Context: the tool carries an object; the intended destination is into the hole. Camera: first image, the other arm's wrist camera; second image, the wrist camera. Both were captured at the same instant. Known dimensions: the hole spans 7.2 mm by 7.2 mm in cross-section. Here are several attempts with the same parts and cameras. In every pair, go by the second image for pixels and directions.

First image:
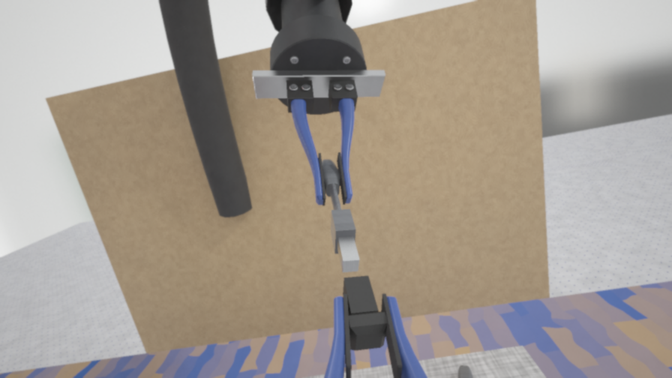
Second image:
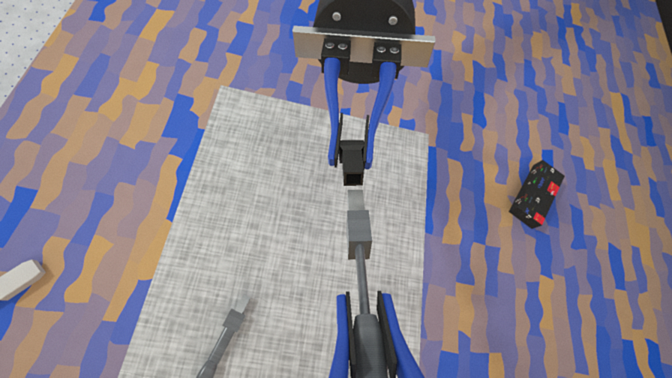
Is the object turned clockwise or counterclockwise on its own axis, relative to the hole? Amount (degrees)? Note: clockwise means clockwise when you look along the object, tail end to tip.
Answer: 0°

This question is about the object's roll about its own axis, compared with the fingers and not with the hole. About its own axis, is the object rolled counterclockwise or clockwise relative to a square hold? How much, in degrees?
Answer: 0°

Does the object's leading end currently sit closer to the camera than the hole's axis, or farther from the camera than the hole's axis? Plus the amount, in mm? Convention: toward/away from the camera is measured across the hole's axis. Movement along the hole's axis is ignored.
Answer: 0 mm
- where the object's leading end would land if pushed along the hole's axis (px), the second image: (353, 179)

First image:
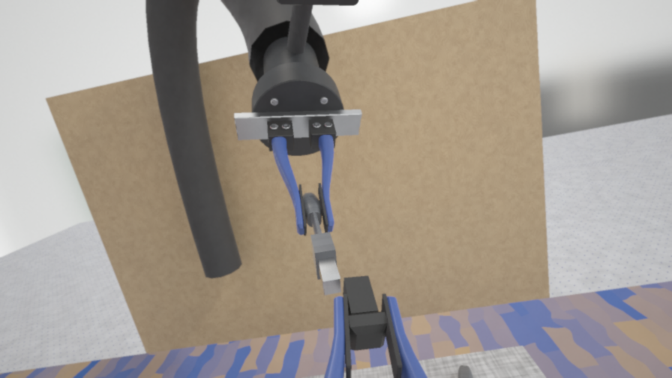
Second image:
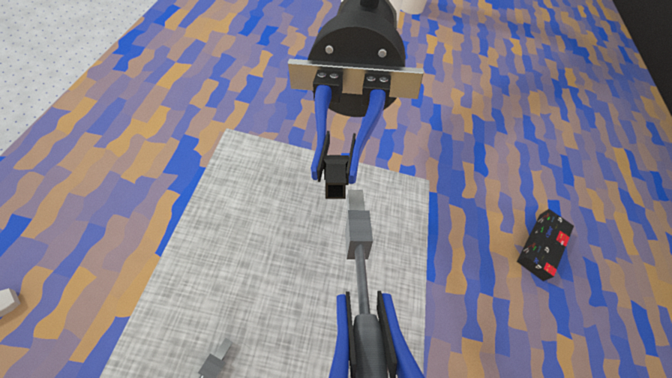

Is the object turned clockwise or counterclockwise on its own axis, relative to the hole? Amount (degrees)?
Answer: 4° clockwise

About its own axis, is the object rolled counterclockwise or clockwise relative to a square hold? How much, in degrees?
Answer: 4° clockwise

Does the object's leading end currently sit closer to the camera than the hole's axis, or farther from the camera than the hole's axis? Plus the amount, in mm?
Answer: 1 mm farther
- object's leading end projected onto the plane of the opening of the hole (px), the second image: (354, 193)
